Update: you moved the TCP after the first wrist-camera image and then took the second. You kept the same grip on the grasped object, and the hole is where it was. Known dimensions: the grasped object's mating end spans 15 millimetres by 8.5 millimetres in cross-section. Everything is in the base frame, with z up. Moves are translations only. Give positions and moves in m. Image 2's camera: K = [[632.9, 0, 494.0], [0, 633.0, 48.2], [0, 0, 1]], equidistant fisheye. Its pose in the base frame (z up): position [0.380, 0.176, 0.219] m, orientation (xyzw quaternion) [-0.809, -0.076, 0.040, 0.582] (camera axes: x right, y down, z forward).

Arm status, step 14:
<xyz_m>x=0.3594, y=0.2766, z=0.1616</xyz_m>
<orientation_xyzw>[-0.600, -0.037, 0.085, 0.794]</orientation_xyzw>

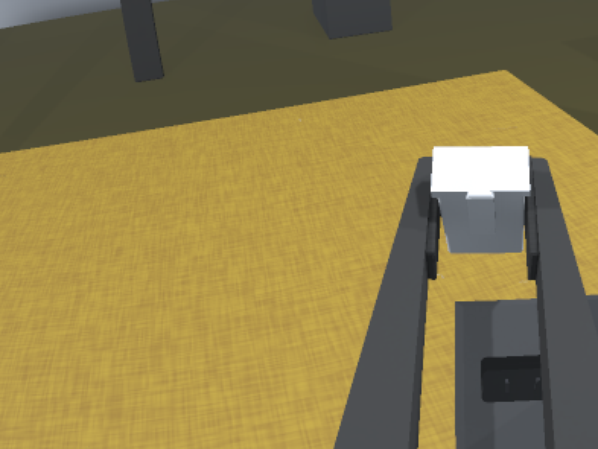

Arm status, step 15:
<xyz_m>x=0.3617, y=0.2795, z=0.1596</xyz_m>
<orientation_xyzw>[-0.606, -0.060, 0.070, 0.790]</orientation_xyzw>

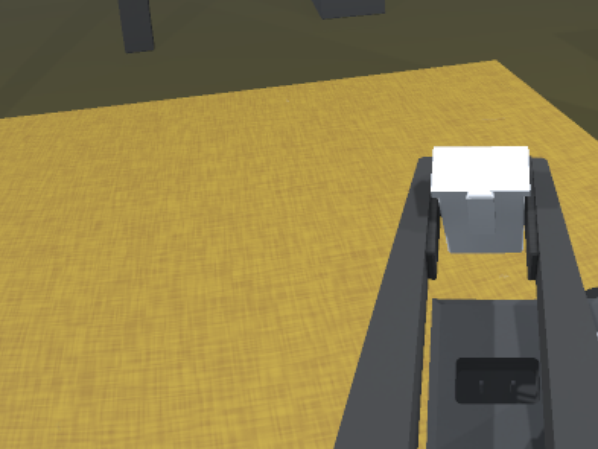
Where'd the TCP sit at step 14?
x=0.3594, y=0.2766, z=0.1616
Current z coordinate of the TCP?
0.1596
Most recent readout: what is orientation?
[-0.606, -0.060, 0.070, 0.790]
